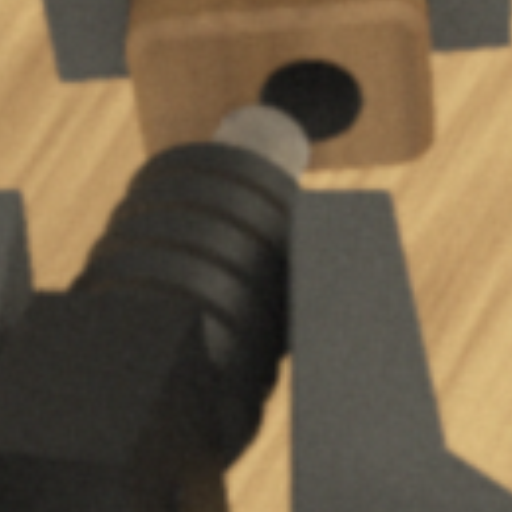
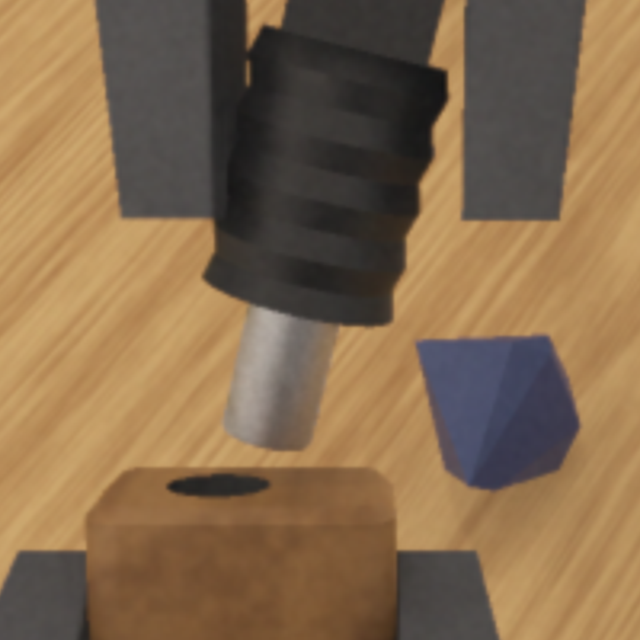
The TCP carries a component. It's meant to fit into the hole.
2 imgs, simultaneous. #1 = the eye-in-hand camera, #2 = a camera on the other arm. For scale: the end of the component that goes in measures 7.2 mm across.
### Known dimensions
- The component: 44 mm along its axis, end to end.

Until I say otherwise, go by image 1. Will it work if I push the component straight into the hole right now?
Not yet. Swing the component's tail end 14.0 degrees to the right and 4.8 degrees further from the camera, pivoting on its tip. Move the component 3.6 mm to the right and 1.3 mm nearer to the camera. Then push it straight in.
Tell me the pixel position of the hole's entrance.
(310, 101)
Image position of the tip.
(263, 144)
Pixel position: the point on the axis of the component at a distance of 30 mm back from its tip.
(139, 406)
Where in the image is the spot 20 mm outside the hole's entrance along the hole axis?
(313, 277)
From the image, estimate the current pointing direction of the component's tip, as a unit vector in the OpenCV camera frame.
[0.23, -0.50, 0.83]
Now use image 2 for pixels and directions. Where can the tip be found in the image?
(266, 435)
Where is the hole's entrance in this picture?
(218, 485)
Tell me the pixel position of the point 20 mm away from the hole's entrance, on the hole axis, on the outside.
(213, 227)
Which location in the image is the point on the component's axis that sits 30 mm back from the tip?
(355, 49)
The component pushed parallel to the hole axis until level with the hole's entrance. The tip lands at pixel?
(266, 482)
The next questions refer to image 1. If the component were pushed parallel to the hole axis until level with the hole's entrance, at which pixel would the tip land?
(264, 114)
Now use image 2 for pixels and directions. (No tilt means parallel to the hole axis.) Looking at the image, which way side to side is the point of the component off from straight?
Left
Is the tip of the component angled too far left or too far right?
Too far left
